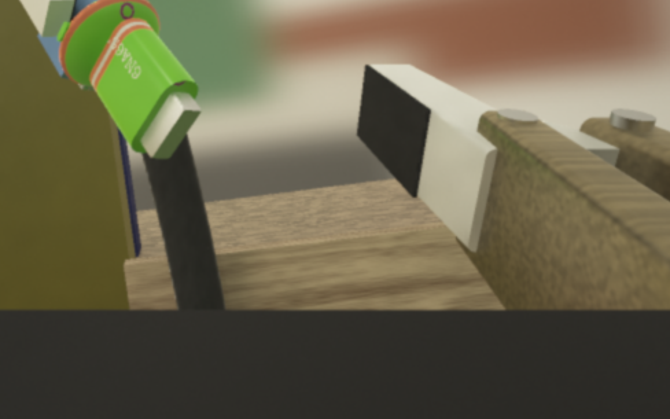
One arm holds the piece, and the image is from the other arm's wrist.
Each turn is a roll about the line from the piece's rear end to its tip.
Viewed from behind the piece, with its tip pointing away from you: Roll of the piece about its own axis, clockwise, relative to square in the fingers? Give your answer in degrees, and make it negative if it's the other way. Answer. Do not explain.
-15.5

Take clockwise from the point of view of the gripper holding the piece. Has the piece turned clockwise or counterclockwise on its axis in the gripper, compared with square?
counterclockwise
